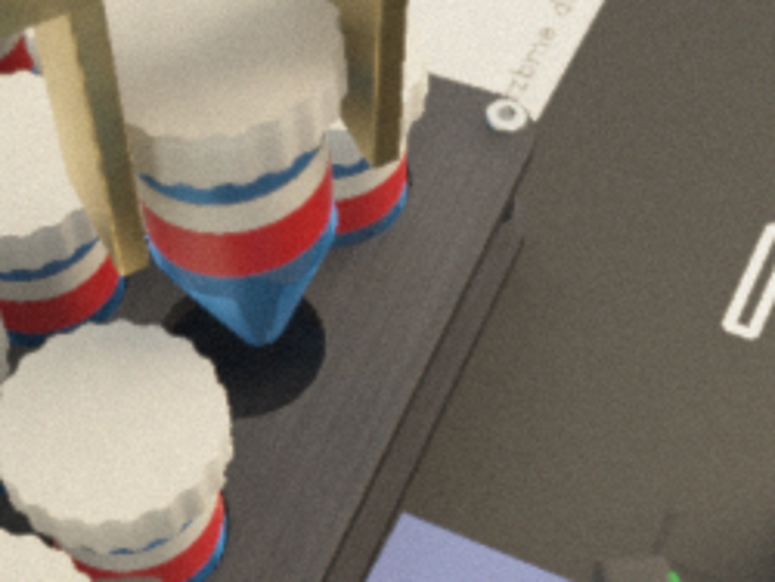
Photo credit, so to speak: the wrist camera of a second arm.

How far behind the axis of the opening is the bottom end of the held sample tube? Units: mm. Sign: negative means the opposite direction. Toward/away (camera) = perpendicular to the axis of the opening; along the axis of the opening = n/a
-8.9

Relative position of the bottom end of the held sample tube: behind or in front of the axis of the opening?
In front

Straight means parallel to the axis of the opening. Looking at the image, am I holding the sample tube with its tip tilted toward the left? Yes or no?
No

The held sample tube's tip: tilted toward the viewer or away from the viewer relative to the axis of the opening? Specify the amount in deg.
Toward, 3.3°

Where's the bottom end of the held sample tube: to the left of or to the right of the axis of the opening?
Right

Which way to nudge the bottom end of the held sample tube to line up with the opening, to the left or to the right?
Left
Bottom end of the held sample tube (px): [260, 327]
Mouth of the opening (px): [240, 345]
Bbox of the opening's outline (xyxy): [155, 275, 326, 418]
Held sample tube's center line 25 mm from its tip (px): [237, 201]
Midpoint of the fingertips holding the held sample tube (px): [233, 171]
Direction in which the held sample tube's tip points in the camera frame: [0.10, 0.55, 0.83]
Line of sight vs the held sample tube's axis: 37.9°
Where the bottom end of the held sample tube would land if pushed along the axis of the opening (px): [269, 394]
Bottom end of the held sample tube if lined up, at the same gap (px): [230, 276]
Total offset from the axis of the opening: 9.5 mm
